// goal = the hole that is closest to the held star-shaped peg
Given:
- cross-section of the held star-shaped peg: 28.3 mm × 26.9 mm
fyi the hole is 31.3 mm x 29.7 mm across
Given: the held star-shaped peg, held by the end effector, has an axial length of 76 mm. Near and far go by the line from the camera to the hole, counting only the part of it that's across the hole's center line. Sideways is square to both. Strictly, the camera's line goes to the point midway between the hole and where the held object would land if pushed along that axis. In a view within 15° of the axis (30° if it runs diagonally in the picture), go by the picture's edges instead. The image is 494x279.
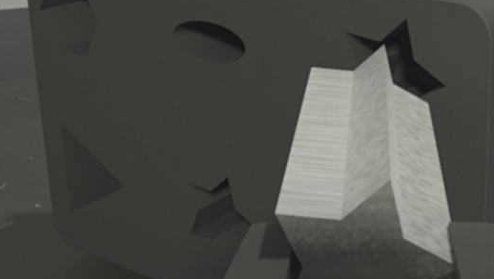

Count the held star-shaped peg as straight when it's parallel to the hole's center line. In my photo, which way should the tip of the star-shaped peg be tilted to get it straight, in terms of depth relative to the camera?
Toward the camera

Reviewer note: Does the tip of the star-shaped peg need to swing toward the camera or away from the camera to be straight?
The tip needs to swing 29° toward the camera.

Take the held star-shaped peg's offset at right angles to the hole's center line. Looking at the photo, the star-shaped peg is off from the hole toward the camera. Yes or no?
Yes

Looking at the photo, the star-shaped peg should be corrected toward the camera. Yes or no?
No

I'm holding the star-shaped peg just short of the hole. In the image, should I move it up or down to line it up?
up

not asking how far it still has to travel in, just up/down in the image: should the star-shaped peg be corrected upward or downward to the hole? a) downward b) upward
b

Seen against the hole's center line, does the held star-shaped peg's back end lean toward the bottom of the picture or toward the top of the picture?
down
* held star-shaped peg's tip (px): (364, 103)
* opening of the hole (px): (388, 75)
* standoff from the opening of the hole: 19.0 mm
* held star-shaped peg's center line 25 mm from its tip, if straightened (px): (298, 136)
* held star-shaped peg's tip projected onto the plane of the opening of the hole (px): (405, 82)
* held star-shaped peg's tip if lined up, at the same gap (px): (346, 95)
